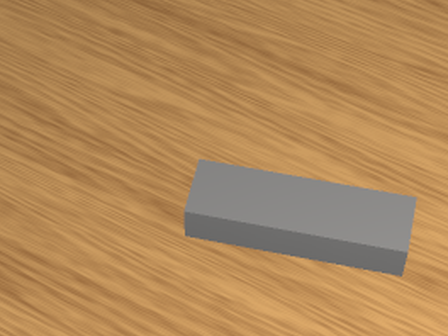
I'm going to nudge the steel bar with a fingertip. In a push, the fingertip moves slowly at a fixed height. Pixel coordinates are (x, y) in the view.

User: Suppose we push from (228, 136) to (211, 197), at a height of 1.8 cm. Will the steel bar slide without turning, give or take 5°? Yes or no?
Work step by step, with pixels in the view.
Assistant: In the view, it goes mostly down.
The center of mass is at (299, 216). Projected to the push's height, it's at (300, 211).
The push's line passes left of the center of mass.
Pushing down, left of the center of mass, turns it counterclockwise.
Answer: No
